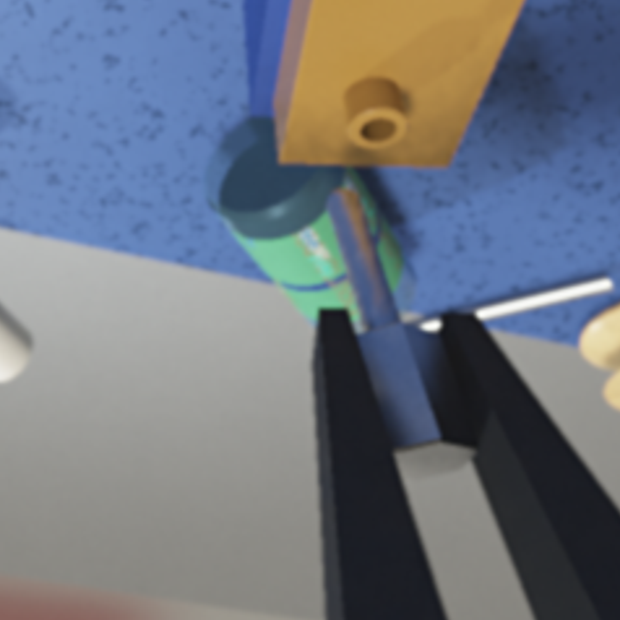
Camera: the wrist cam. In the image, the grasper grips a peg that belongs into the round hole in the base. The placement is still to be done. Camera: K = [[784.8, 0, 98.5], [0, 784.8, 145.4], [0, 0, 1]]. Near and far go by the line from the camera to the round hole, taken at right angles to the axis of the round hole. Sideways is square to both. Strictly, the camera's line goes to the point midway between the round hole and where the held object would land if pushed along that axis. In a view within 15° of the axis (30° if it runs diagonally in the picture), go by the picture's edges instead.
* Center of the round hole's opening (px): [378, 130]
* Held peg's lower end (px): [339, 192]
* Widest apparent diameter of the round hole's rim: 38 px
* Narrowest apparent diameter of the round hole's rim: 24 px
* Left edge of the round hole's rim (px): [360, 133]
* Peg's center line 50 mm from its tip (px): [423, 455]
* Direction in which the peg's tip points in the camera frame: [-0.04, -0.74, 0.67]
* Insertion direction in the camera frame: [0.08, -0.74, 0.67]
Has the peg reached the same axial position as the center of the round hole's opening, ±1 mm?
No
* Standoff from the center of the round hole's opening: 7.9 mm
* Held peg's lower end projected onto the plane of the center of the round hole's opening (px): [334, 161]
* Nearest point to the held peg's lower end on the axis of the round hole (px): [385, 161]
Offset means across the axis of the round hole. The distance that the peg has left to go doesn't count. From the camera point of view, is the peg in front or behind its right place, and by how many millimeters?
Behind, 6.8 mm
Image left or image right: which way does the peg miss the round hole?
Image left
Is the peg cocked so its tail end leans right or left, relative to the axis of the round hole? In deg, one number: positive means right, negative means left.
6.6
